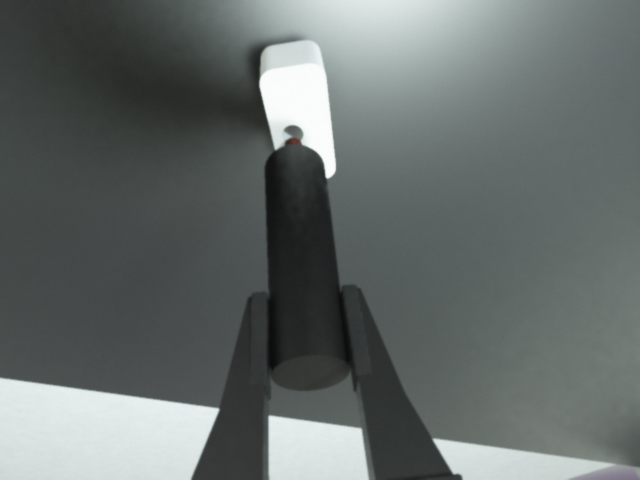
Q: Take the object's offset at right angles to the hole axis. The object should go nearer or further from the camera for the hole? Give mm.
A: Nearer, 6 mm.

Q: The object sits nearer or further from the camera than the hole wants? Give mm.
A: Further, 6 mm.

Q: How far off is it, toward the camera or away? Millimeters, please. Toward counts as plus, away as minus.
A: -6 mm
